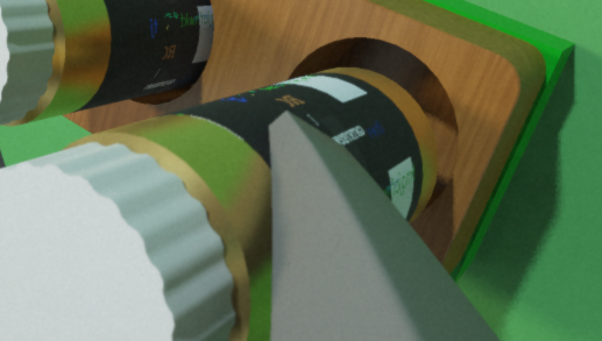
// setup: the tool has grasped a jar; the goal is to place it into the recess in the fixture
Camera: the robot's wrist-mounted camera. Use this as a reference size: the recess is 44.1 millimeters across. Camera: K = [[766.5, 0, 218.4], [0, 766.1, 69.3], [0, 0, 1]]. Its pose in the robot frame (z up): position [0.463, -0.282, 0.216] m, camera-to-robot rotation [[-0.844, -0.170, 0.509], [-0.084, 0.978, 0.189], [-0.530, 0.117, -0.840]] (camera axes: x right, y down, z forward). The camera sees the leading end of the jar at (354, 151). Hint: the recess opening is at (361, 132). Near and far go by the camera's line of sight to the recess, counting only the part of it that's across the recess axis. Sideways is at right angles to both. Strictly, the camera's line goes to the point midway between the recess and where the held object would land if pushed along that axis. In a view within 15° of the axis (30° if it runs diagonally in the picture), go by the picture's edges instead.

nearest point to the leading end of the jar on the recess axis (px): (344, 141)
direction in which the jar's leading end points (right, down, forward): [0.53, -0.11, 0.84]

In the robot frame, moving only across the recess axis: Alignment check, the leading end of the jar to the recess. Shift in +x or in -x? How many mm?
+x, 2.6 mm

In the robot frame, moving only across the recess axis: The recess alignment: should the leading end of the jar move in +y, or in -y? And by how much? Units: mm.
-y, 1.9 mm
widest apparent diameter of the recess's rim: 194 px
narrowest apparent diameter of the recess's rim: 175 px

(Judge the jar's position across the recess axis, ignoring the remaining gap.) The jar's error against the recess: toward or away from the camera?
Toward

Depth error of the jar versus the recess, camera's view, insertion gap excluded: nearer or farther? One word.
nearer
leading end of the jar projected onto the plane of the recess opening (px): (371, 142)

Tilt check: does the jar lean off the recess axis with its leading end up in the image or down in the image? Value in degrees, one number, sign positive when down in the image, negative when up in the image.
0

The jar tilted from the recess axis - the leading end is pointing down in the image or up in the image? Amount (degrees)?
0°

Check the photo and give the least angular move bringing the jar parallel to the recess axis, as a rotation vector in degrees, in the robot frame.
[0, 0, 0]
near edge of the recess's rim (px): (444, 89)

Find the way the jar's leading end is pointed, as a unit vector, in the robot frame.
[0.00, 0.00, -1.00]
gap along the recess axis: 10.1 mm

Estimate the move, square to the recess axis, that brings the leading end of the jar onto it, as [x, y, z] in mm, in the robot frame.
[2.6, -1.9, 0.0]

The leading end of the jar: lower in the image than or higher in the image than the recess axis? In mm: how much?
lower, 3.1 mm
